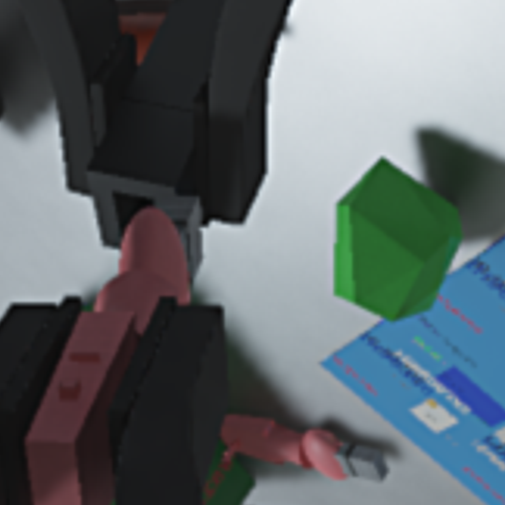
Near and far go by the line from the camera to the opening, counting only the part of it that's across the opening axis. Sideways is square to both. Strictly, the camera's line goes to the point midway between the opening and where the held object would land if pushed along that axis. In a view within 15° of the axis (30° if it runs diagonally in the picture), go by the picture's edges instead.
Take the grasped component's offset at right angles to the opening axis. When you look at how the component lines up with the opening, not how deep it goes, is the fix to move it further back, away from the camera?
Yes
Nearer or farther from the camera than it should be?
nearer
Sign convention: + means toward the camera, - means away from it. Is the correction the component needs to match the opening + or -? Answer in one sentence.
The correction is -.
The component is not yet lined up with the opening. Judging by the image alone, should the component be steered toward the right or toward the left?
Toward the left
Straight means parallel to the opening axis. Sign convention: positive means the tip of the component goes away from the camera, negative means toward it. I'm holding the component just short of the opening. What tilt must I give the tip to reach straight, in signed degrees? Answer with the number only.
-28
